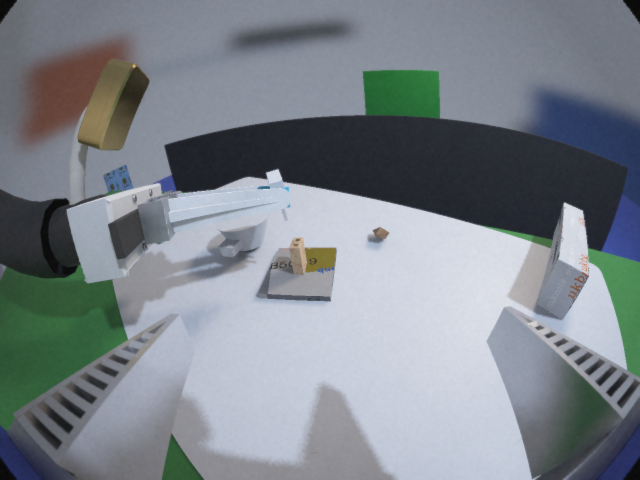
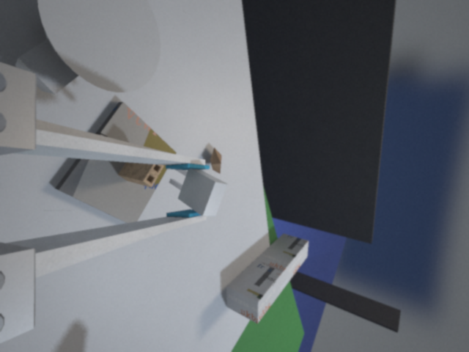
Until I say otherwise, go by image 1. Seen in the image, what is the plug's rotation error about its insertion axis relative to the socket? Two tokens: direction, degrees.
anticlockwise 23
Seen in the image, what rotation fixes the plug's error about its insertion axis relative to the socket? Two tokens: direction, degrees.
clockwise 23
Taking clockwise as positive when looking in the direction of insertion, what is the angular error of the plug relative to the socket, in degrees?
-23°
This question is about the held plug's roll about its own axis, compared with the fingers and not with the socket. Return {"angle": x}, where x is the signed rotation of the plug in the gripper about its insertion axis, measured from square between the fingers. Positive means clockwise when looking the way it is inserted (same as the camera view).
{"angle": 9}
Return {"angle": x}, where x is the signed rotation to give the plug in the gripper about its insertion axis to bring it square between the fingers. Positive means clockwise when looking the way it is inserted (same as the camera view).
{"angle": -9}
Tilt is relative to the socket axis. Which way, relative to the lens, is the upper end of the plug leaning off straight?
Toward the lens
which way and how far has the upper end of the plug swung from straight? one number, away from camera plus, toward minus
-13°
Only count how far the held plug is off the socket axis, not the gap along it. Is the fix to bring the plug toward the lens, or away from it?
Toward the lens, 1.6 mm.
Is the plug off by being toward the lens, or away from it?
Away from the lens, 1.6 mm.
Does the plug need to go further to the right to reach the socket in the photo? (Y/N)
Y
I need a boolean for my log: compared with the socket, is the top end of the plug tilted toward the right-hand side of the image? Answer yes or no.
no
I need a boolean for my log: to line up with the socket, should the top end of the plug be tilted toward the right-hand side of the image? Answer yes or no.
yes
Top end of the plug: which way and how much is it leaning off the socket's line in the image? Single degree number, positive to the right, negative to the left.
-5°
